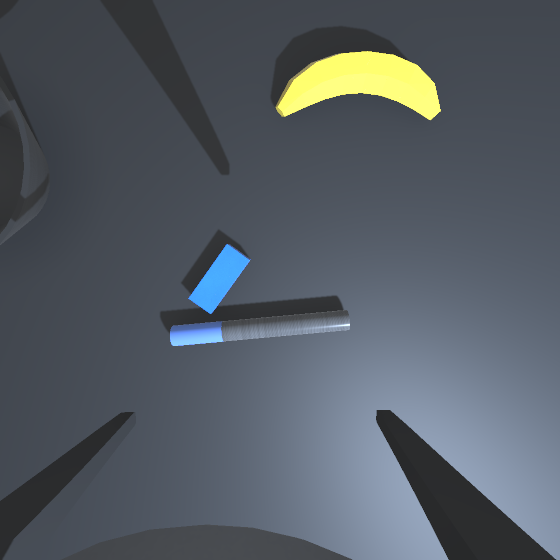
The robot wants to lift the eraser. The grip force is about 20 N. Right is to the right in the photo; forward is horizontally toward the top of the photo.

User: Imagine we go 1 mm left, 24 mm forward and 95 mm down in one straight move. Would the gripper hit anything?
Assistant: No.
